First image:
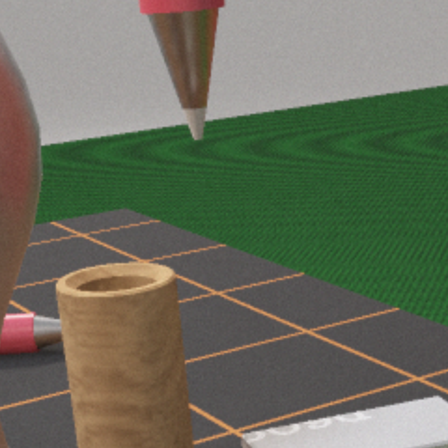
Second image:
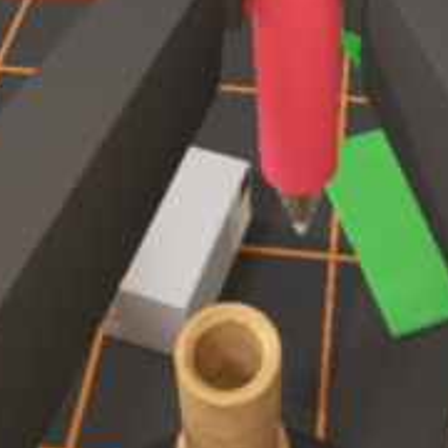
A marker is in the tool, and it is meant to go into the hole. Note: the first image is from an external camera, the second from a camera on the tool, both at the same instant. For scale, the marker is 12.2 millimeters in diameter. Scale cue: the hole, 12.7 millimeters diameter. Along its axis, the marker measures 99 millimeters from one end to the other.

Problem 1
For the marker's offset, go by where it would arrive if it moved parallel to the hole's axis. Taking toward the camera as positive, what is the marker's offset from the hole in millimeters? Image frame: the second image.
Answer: -9 mm
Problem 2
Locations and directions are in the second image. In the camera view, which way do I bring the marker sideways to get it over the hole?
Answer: To the left
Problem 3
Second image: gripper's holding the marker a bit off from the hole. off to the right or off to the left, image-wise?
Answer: to the right
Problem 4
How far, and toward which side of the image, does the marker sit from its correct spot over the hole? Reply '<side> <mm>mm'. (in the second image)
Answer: right 13mm
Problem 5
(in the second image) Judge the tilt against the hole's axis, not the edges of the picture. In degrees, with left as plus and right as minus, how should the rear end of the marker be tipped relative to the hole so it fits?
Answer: -2°
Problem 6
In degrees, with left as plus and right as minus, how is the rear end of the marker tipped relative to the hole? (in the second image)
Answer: +2°
